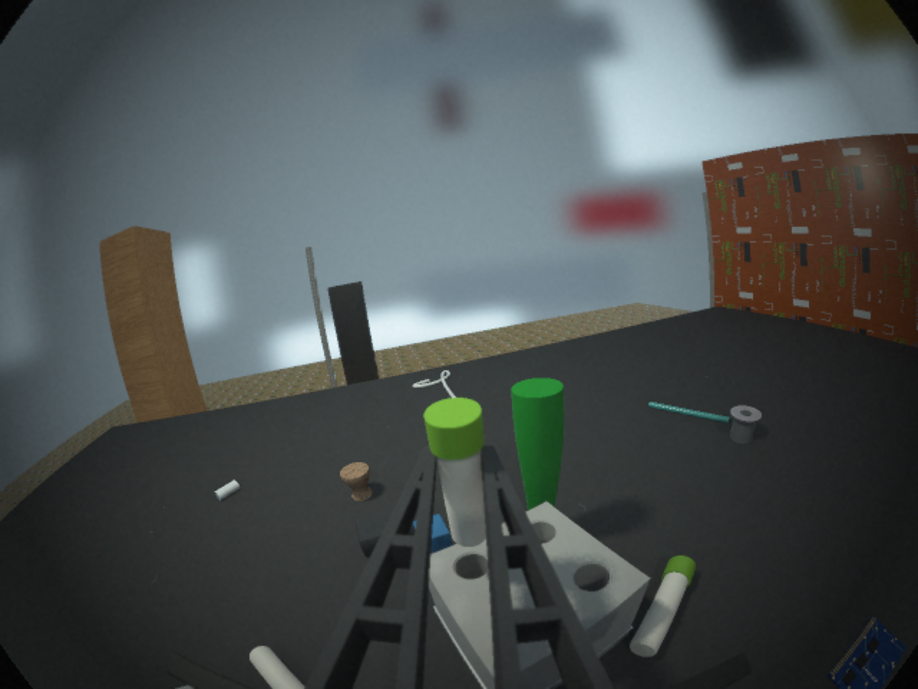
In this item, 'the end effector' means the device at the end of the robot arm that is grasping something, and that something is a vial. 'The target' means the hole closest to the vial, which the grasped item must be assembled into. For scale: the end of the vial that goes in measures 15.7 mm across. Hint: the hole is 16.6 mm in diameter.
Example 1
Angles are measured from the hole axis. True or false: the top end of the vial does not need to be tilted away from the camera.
False

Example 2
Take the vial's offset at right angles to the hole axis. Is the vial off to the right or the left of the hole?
It's off to the right.

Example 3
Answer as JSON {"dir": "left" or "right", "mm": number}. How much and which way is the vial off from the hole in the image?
{"dir": "right", "mm": 1.6}

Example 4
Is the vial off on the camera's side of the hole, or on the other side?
the camera's side

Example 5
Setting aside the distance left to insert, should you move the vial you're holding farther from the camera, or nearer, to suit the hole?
Farther
